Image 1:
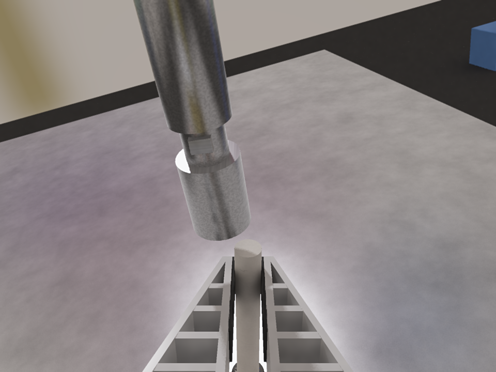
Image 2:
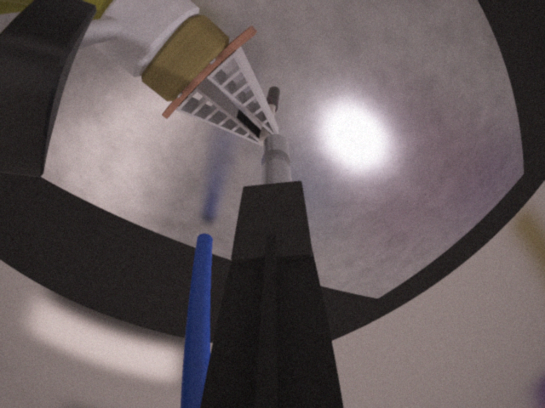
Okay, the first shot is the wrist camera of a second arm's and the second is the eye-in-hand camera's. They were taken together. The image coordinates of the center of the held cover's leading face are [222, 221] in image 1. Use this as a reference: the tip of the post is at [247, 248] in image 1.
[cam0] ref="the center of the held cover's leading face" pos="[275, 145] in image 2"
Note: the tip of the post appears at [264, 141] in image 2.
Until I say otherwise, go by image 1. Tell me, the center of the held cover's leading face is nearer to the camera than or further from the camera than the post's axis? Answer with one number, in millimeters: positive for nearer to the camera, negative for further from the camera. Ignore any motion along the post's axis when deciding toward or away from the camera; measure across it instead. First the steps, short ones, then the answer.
Image 1: leading end at [222, 221], post at [247, 248]
Image 2: leading end at [275, 145], post at [264, 141]
Let g be the gap along the axis, d the offset away from image 1's camera, and s the offset to the right in image 1
s ≈ -7.8 mm
In image 1 it looks 8.2 mm out along the axis: 0.76 g + 0.65 d + 0.03 s = 8.2
In image 2 it looks 8.3 mm across the axis (right is positive): 0.78 d - 0.62 s = 8.3
Solving: g = 7.3 mm, d = 4.4 mm
So: -4.4

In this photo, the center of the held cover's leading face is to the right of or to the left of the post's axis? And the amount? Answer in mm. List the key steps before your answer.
Leading end at [222, 221], post at [247, 248]
Gap along the axis ≈ 7.3 mm
Pushed straight on, it lands at [222, 239]
Its miss has a component of 24.8 px to the left
Scale that way ≈ 3.17 px/mm
Offset = 24.8 / 3.17 = 7.8 mm
So: 7.8 mm left

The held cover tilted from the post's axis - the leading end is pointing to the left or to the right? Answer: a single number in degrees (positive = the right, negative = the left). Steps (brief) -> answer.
Leading end at [222, 221]
50 mm back along its center line: [188, 64]
If it were straight, that would be at [215, 59]
The difference has a component of 27.1 px to the left
At about 4.11 px/mm, that's 27.1 / 4.11 = 6.6 mm
Its rear end leans asin(6.6 / 50) = 8° that way, so its leading end points to the right
So: 8

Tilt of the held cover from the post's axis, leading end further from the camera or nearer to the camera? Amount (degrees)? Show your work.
If it were straight, the held cover would be seen about 53° from end-on
It's seen about 51° from end-on
Its rear end leans 53 - 51 = 2° nearer to the camera, so its leading end points further from the camera
So: 2 degrees further
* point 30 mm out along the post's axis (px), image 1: [247, 163]
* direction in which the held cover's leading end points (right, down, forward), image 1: [0.13, 0.80, 0.58]
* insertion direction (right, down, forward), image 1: [0.00, 0.84, 0.54]
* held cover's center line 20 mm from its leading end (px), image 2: [275, 158]
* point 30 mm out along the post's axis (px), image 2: [259, 166]
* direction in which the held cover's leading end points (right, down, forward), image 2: [0.01, -0.65, 0.76]
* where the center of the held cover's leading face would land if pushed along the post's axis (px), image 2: [276, 140]
